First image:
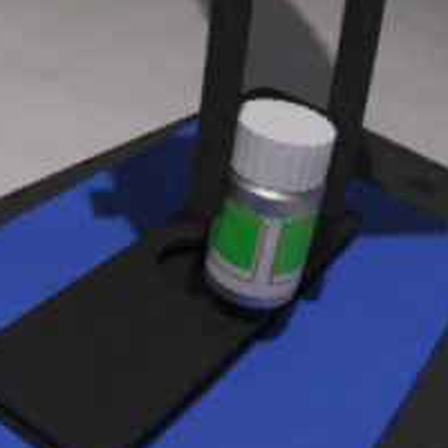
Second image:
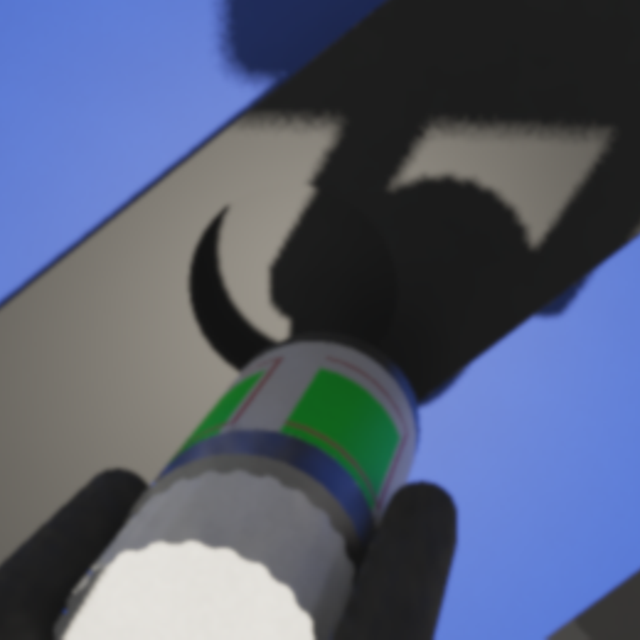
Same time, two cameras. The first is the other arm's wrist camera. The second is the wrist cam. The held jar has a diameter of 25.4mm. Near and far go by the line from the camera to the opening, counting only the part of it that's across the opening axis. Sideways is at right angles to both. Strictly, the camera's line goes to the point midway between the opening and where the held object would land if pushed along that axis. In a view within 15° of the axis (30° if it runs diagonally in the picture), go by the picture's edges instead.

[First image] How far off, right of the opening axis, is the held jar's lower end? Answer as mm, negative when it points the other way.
12.7
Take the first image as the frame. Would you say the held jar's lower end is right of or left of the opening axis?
Right
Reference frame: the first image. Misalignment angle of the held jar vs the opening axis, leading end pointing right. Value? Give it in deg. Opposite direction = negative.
0
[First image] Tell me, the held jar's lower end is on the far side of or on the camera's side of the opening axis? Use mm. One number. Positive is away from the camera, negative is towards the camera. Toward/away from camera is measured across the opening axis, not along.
-11.1
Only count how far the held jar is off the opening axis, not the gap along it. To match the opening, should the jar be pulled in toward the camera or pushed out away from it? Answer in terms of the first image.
Pushed out
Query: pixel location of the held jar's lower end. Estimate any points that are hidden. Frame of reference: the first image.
[249, 282]
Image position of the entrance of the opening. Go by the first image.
[206, 266]
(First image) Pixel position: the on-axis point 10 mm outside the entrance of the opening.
[212, 237]
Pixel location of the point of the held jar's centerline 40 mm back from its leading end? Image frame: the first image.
[280, 150]
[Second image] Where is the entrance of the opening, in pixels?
[292, 287]
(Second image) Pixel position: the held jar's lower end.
[327, 419]
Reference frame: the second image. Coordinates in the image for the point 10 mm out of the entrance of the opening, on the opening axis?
[270, 313]
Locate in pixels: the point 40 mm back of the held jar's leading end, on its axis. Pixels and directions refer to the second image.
[218, 614]
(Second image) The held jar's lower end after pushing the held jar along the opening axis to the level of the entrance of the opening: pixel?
[338, 398]
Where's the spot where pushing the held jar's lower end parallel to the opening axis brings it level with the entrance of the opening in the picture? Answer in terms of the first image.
[244, 300]
